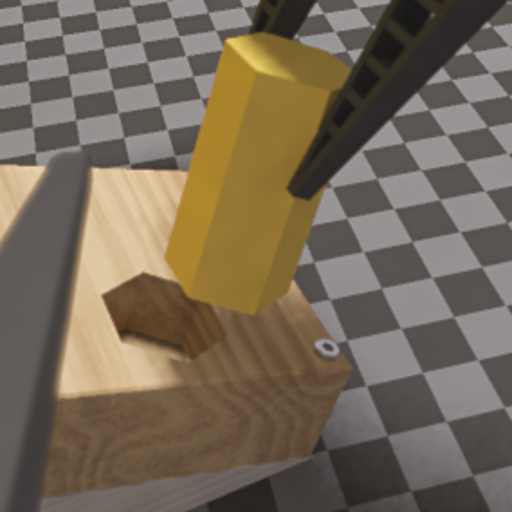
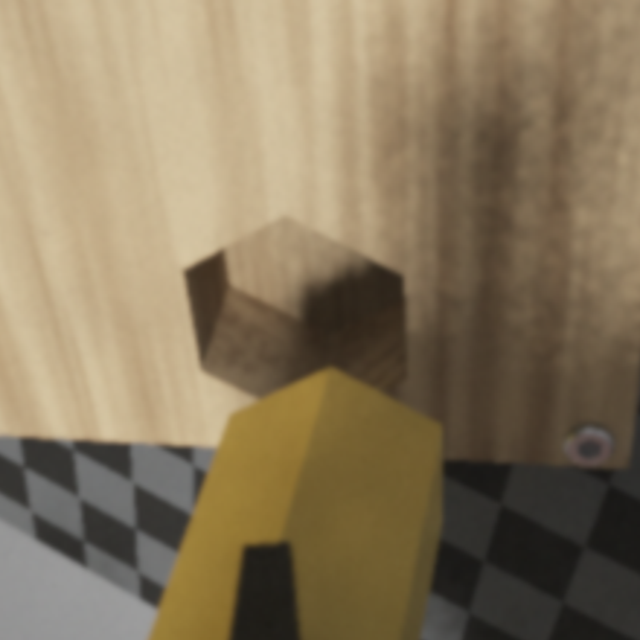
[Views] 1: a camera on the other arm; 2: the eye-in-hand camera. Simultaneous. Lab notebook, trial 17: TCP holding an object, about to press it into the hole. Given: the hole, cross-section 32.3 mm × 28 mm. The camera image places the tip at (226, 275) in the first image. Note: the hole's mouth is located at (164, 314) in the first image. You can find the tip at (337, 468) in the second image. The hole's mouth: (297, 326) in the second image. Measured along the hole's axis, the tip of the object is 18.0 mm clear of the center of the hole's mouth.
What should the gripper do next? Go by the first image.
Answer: Swing the object's back end 2.8° to the right and 3.4° toward the viewer, pivoting on its tip. Shift the object 10.4 mm to the left and 1.5 mm away from the viewer. Then slide it straight in.
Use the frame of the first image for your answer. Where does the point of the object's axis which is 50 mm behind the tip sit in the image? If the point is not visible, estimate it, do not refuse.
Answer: (289, 78)
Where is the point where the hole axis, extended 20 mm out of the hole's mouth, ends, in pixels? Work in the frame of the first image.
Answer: (187, 249)
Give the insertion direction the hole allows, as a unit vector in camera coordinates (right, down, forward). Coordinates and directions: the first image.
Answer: [-0.31, 0.83, 0.46]
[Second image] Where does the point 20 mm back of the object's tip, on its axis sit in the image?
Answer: (307, 580)
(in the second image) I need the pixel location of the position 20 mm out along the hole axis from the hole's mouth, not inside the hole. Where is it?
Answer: (267, 432)
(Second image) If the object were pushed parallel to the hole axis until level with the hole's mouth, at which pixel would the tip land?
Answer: (359, 372)
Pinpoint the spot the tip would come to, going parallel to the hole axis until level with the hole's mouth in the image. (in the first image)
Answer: (203, 333)
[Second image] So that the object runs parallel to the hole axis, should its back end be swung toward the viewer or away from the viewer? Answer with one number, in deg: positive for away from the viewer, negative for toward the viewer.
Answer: 4.1
